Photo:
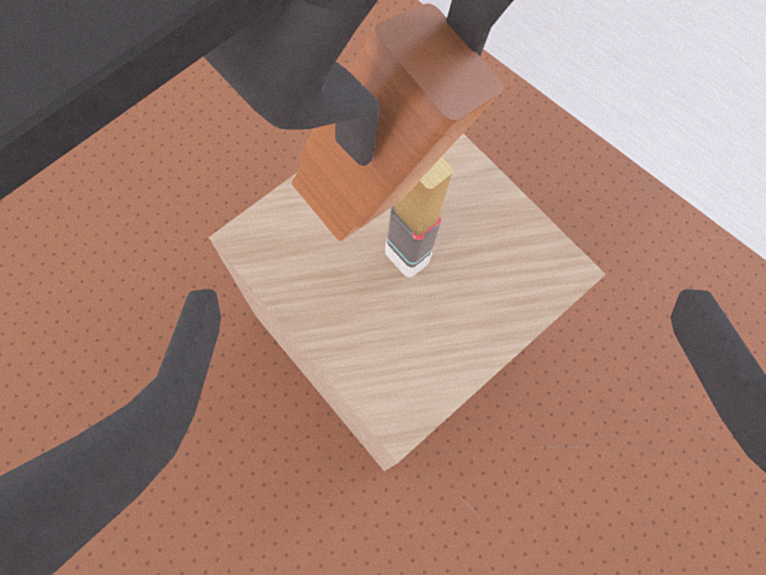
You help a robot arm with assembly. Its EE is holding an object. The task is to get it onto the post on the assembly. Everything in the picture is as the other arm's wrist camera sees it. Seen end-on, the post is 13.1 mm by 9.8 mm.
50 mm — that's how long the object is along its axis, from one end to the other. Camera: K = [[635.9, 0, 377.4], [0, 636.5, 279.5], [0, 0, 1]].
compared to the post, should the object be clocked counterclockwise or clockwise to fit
clockwise

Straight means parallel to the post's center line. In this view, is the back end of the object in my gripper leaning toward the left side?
No

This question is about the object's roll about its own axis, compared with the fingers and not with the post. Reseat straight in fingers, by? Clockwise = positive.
-2.3°

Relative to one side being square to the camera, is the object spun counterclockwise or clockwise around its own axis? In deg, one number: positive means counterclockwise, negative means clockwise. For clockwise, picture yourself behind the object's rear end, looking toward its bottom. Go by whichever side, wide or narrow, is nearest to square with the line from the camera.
-16.4

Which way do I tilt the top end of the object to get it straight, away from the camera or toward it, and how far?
Toward the camera, 9.8 degrees

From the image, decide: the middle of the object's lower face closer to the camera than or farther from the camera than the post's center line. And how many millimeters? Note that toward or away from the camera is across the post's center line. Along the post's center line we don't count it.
21.7 mm closer

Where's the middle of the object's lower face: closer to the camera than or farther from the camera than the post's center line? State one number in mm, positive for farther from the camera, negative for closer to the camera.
-21.7

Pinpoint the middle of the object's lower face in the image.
[336, 198]

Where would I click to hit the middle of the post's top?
[426, 164]

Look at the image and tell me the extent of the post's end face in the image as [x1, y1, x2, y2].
[398, 139, 455, 190]

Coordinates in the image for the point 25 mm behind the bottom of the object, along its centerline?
[380, 139]

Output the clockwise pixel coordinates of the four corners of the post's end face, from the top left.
[398, 158], [423, 139], [455, 170], [429, 190]

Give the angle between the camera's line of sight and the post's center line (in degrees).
28.9

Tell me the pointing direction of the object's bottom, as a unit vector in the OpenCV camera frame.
[-0.43, 0.40, 0.81]

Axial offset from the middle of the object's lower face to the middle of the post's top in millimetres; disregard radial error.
18.7 mm

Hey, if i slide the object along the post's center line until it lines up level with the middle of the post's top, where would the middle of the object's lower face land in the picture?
[338, 228]
